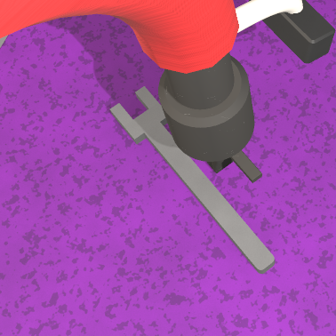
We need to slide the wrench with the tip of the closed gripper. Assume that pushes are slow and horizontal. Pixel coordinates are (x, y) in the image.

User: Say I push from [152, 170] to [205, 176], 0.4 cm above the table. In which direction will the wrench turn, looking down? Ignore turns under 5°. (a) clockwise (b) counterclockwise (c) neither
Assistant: c
